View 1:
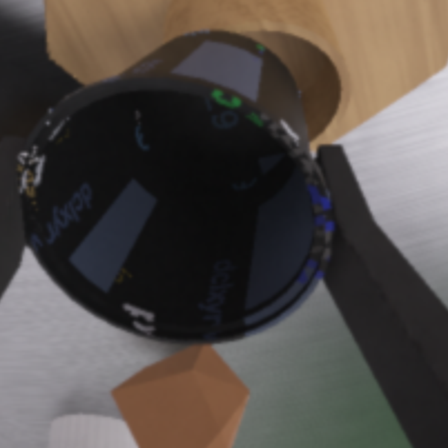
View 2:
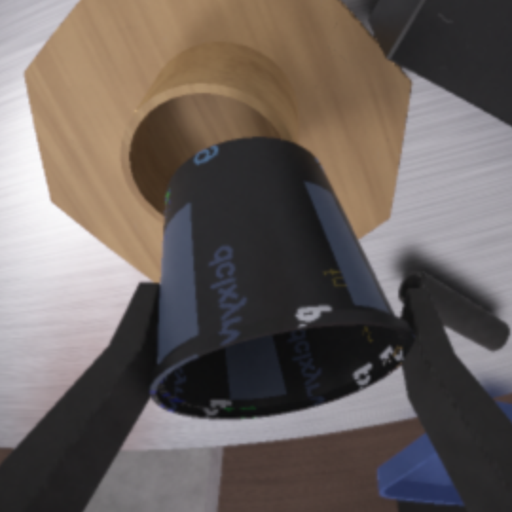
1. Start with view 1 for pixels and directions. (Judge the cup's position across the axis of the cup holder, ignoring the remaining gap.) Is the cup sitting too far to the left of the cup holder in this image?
Yes

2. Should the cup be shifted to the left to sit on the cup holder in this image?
No

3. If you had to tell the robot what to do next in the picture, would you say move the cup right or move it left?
I'd say move it right.

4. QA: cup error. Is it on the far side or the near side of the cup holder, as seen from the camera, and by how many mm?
Near side, 4.0 mm

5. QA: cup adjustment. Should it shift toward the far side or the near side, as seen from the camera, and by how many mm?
Far side, 4.0 mm

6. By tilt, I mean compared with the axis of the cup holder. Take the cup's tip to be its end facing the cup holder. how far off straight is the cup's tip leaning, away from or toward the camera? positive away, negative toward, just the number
+19°

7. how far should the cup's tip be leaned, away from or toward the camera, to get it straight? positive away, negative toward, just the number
-19°

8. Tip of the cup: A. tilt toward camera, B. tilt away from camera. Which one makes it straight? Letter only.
A

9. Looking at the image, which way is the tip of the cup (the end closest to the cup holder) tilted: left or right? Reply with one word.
right

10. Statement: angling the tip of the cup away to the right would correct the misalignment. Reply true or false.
false

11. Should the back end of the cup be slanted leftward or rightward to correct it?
It should be slanted rightward.
